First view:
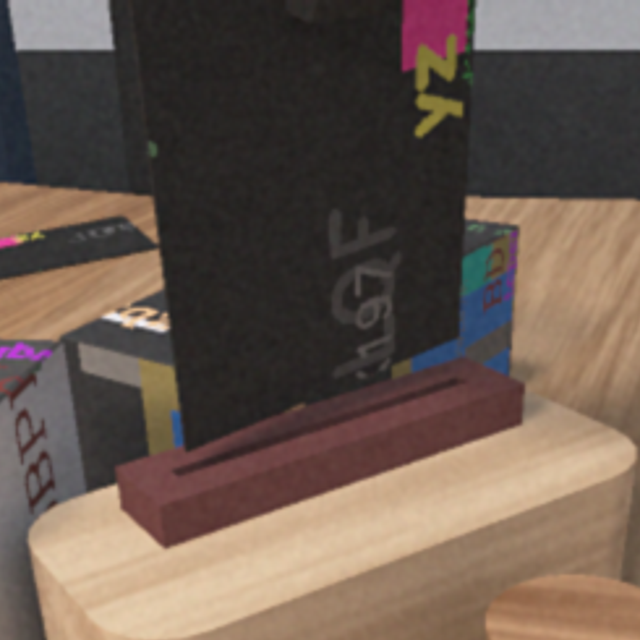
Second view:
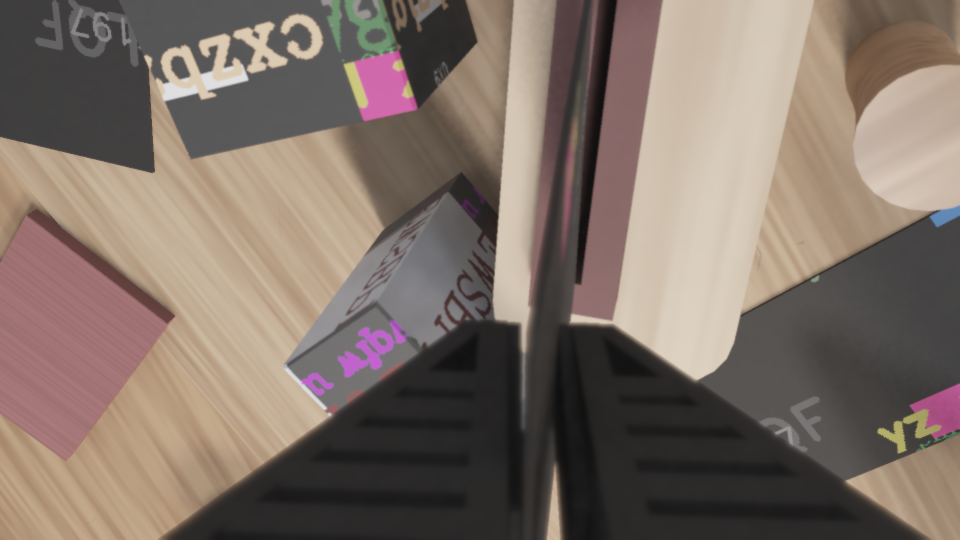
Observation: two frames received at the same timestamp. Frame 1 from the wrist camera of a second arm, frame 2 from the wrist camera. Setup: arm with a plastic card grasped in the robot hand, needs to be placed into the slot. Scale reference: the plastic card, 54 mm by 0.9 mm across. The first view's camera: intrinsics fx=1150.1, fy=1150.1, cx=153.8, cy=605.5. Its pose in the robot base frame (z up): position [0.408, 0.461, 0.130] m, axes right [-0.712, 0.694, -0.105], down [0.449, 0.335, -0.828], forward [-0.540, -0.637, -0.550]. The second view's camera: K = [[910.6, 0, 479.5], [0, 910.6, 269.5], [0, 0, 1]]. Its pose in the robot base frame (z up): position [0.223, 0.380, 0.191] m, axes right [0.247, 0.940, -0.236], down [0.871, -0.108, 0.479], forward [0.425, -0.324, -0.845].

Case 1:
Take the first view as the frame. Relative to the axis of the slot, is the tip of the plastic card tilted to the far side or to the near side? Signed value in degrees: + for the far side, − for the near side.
7
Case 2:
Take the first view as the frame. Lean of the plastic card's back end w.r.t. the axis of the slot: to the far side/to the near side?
near side
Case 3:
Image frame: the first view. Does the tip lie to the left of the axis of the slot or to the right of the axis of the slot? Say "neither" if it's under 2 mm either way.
neither
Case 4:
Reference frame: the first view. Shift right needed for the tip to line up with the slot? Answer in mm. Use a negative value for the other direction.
-0.5
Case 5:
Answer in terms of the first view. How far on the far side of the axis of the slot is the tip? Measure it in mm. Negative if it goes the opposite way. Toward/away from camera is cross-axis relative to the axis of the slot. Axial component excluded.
1.6
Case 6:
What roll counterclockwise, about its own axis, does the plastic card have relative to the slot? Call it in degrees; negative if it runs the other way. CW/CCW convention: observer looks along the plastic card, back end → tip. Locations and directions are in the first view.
3
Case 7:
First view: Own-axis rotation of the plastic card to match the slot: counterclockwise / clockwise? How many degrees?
3° clockwise
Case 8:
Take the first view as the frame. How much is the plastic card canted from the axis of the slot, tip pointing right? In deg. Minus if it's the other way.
0
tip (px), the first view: (327, 392)
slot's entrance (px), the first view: (325, 424)
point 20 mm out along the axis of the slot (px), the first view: (322, 305)
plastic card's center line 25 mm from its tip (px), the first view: (323, 244)
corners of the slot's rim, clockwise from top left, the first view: (169, 470), (457, 376), (468, 381), (178, 477)
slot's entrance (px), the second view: (590, 140)
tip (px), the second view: (581, 142)
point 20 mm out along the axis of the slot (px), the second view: (573, 188)
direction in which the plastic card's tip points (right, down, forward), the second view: [0.15, -0.55, 0.82]
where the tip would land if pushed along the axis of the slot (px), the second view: (585, 132)
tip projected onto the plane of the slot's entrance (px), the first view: (328, 419)
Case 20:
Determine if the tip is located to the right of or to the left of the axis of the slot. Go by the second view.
left
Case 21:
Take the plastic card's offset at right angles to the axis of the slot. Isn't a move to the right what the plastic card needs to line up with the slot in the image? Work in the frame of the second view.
Yes
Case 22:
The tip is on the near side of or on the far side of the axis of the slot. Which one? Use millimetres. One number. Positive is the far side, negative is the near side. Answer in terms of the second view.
-1.0
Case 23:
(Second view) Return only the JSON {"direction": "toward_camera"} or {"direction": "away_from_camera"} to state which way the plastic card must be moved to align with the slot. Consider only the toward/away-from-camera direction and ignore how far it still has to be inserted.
{"direction": "away_from_camera"}
